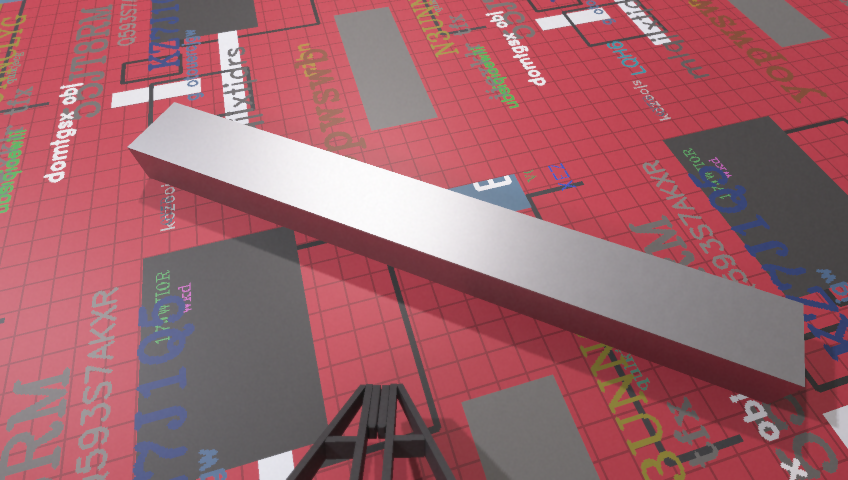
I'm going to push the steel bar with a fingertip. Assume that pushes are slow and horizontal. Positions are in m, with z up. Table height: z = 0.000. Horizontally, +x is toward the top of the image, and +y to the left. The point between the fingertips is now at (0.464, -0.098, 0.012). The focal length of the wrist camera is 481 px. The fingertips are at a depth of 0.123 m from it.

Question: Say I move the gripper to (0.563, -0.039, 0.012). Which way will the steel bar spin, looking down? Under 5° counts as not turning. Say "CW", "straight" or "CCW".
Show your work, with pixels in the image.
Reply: The push goes from (381, 390) to (233, 120).
In the image, it goes mostly up.
The center of mass is at (427, 231). Projected to the push's height, it's at (428, 224).
The push's line passes left of the center of mass.
Pushing up, left of the center of mass, turns it clockwise.
Answer: CW
